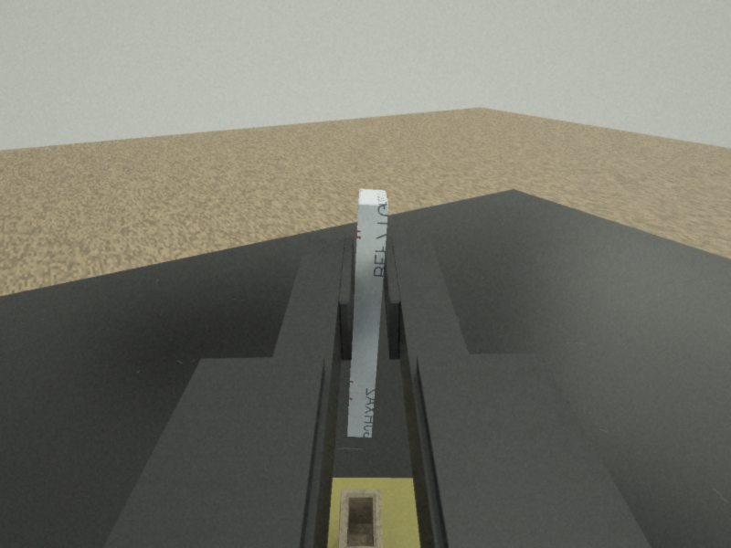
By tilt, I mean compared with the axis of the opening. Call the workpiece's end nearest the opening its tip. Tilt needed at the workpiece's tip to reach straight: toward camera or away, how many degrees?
Away, 5°
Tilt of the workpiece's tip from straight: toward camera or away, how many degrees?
Toward, 5°
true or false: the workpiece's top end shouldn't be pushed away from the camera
true
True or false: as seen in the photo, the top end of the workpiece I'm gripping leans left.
False
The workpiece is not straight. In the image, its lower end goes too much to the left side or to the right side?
left
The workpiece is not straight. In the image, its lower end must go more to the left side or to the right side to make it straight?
right
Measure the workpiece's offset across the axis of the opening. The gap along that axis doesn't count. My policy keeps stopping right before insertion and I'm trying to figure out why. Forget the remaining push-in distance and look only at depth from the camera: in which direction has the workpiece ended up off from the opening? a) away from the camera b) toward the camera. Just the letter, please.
a
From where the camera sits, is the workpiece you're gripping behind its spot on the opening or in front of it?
Behind
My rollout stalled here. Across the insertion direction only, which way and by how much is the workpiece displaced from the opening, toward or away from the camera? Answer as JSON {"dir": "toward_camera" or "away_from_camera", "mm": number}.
{"dir": "away_from_camera", "mm": 10}
